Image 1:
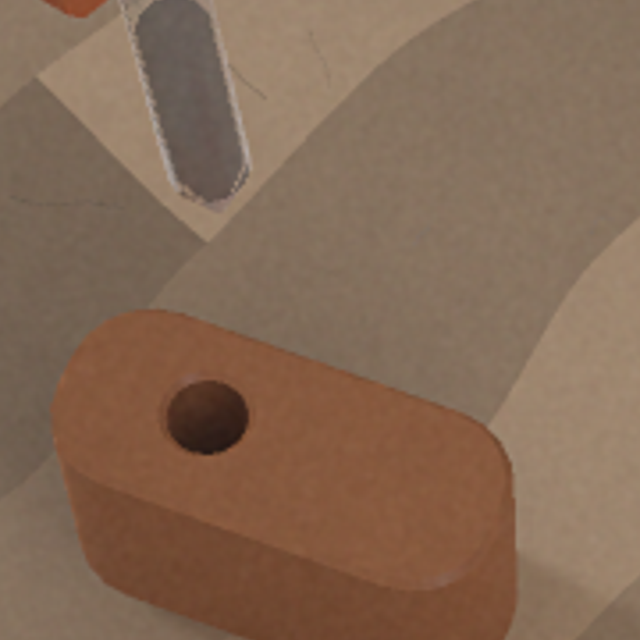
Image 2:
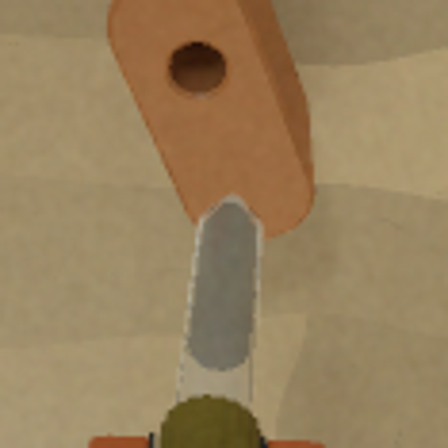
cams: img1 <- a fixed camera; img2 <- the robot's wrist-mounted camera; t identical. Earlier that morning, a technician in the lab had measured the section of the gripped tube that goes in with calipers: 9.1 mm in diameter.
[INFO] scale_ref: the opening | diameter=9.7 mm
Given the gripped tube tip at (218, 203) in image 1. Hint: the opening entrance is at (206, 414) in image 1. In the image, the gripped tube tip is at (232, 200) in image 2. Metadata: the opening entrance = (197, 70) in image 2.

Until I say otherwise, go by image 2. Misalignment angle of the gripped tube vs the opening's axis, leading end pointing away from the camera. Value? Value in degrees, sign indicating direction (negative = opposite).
2
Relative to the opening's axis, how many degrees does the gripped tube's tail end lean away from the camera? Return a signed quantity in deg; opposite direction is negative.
-2
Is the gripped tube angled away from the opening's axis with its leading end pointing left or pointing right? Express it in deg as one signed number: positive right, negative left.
2
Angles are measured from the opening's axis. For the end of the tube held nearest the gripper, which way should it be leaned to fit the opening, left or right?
right
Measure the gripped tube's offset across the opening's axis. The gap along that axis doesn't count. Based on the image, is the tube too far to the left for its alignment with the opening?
No
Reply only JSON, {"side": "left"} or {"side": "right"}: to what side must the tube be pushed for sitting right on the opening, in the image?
{"side": "left"}
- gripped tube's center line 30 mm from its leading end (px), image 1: (179, 52)
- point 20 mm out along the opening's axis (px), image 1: (191, 329)
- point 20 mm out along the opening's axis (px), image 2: (193, 130)
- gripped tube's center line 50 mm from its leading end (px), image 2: (211, 430)
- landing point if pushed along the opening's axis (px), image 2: (234, 72)
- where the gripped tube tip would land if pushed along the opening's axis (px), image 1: (246, 380)
